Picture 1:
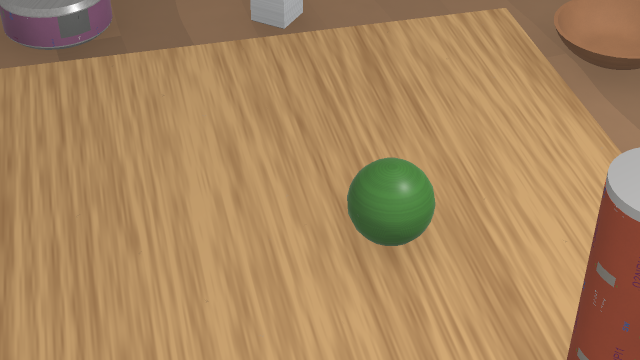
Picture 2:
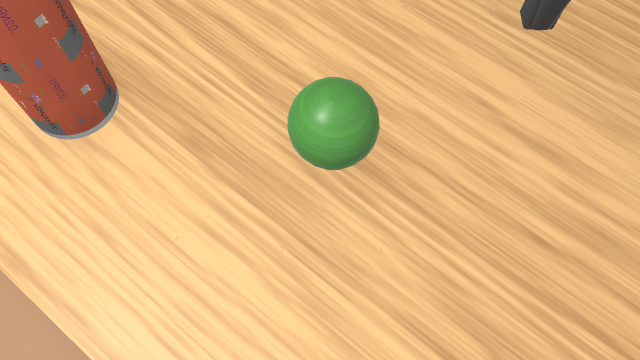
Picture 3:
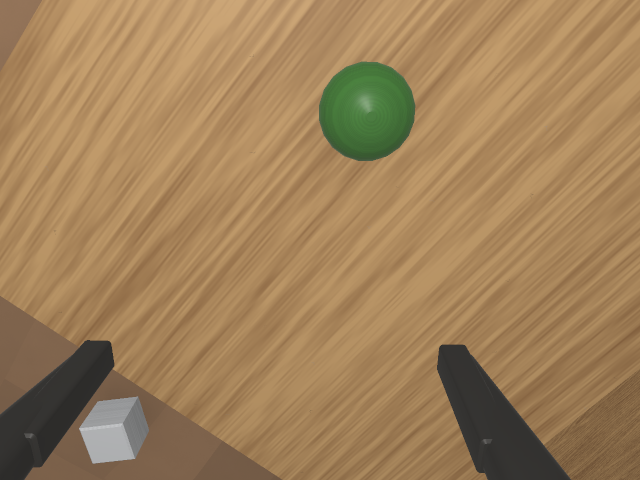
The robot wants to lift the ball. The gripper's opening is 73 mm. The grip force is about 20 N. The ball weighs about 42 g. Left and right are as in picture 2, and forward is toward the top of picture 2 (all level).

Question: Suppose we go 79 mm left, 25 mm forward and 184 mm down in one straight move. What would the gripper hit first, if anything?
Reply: Nothing
